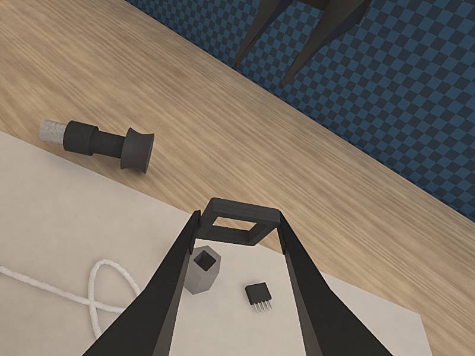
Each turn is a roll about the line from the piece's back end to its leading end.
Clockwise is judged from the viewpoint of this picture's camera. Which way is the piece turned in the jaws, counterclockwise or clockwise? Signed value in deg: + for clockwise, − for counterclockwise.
20
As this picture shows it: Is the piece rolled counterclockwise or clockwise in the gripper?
Clockwise
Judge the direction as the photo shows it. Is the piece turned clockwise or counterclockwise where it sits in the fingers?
Clockwise
